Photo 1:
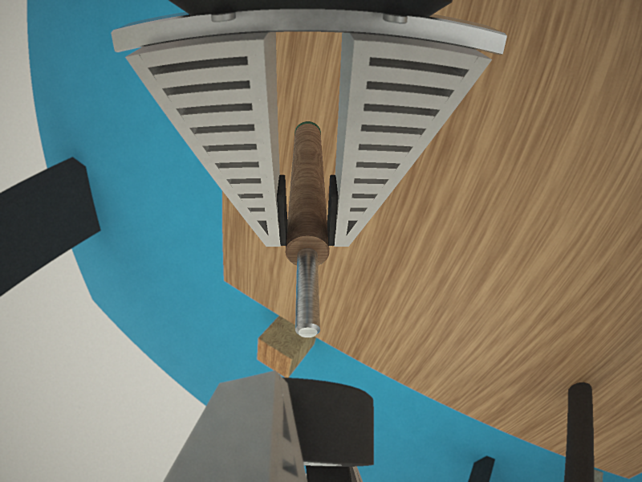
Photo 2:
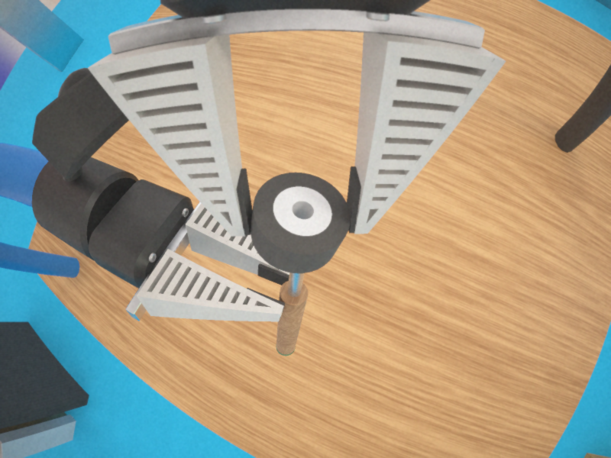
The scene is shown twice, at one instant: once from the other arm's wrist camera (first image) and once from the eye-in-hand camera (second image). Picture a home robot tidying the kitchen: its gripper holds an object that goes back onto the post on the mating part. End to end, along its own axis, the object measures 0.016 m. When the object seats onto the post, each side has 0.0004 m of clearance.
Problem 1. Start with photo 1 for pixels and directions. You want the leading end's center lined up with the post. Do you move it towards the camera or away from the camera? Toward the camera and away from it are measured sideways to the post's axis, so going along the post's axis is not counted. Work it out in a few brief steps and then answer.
Photo 1: leading end at (300, 397), post at (307, 332)
Photo 2: leading end at (294, 233), post at (298, 259)
Let g be the gap along the axis, d the offset away from photo 1's camera, and s the offset to the right in photo 1
s ≈ -2.0 mm
In photo 1 it looks 15.5 mm out along the axis: 0.85 g + 0.53 d + 0.01 s = 15.5
In photo 2 it looks -3.1 mm across the axis (right is positive): 0.97 d + 0.23 s = -3.1
Solving: g = 20.0 mm, d = -2.7 mm
So: away
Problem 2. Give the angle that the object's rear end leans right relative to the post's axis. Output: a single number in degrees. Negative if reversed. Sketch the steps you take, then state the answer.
Leading end at (300, 397)
10 mm back along its center line: (297, 438)
If it were straight, that would be at (300, 437)
The difference has a component of 3.2 px left
At about 4.53 px/mm, that's 3.2 / 4.53 = 0.7 mm
Its rear end leans asin(0.7 / 10) = 4° that way, so its leading end points right
So: -4
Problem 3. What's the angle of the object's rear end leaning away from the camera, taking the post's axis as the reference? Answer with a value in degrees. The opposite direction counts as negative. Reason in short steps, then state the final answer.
If it were straight, the object would be seen about 69° from end-on
It's seen about 77° from end-on
Its rear end leans 77 - 69 = 8° away from the camera, so its leading end points towards the camera
So: 8
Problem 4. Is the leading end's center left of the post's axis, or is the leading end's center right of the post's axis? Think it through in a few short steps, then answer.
Leading end at (300, 397), post at (307, 332)
Gap along the axis ≈ 20.0 mm
Pushed straight on, it lands at (300, 327)
Its miss has a component of 7.3 px left
Scale that way ≈ 3.72 px/mm
Offset = 7.3 / 3.72 = 2.0 mm
So: left
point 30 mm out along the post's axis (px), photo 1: (309, 440)
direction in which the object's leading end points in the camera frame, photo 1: [0.05, -0.76, 0.65]
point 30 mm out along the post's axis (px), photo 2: (305, 215)
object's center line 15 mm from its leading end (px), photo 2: (302, 211)
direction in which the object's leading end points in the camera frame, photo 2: [-0.20, 0.51, 0.83]
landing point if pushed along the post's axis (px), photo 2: (291, 261)
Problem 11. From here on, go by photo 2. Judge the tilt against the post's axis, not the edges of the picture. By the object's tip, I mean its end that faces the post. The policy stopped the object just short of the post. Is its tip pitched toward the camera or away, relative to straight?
Its tip is pitched away from the camera.
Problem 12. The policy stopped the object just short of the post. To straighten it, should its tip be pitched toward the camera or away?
Its tip should be pitched toward the camera.
